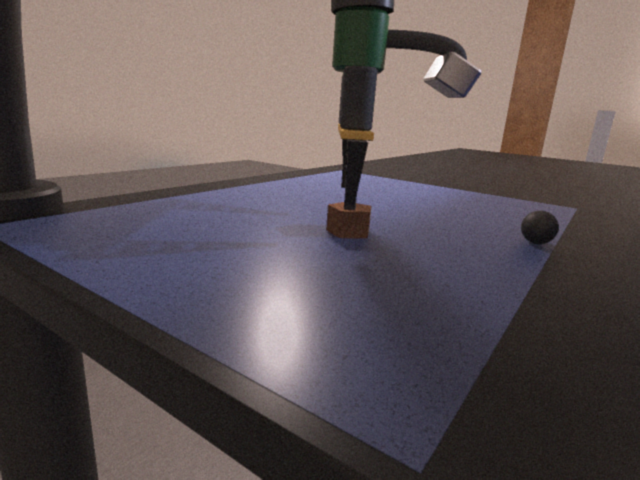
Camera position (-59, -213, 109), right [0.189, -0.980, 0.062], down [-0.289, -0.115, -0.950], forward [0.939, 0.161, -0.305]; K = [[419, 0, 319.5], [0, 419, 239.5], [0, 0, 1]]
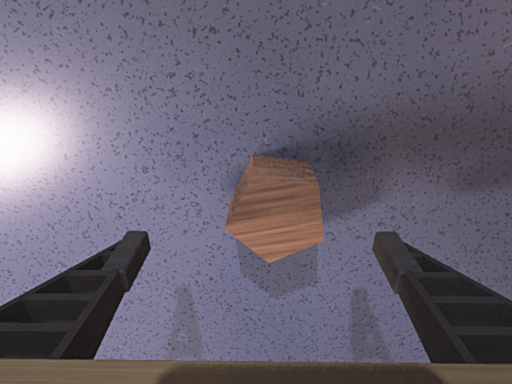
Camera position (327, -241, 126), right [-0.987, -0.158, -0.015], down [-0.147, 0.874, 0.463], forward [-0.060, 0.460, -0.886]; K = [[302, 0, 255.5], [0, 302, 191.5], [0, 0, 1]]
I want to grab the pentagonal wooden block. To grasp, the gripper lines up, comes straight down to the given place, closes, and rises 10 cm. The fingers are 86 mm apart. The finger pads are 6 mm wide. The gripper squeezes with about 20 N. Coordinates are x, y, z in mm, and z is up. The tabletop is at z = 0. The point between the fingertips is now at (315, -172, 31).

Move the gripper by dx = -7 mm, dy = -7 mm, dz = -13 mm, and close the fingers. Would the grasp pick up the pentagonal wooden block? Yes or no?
Yes

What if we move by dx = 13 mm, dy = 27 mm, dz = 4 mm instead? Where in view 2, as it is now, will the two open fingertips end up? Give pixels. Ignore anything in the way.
(115, 293) and (324, 294)

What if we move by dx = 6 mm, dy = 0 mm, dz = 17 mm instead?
(115, 269) and (373, 270)

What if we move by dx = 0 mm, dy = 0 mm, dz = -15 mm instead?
(160, 219) and (361, 220)

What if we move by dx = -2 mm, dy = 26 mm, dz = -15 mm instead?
(164, 266) and (347, 267)

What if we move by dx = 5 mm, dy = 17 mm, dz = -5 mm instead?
(143, 262) and (345, 263)
